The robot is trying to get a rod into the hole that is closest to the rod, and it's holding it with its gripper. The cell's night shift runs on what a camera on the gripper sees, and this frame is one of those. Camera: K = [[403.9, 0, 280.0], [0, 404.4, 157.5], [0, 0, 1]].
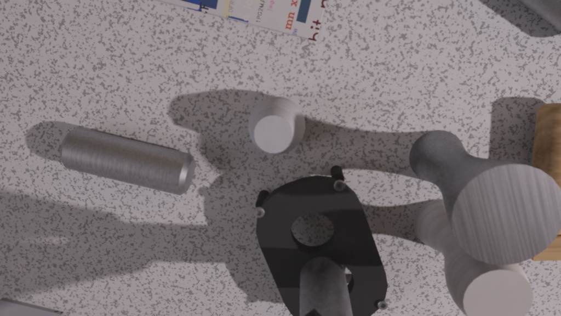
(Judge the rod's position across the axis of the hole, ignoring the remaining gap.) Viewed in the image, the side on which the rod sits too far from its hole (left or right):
Left
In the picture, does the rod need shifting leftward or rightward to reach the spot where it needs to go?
It needs shifting rightward.
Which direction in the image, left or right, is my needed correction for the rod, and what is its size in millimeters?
Right, 3.6 mm
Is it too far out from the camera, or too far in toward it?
Too far in toward the camera, 6.3 mm.
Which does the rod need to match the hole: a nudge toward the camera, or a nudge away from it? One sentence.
It needs a nudge away from the camera.
